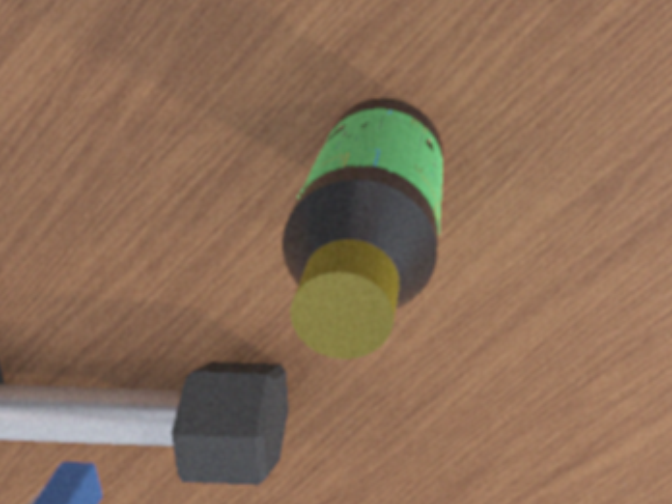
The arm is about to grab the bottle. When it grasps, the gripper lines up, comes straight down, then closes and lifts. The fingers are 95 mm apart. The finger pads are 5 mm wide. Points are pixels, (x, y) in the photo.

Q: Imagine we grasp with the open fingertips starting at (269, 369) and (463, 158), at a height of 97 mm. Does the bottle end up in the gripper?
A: Yes
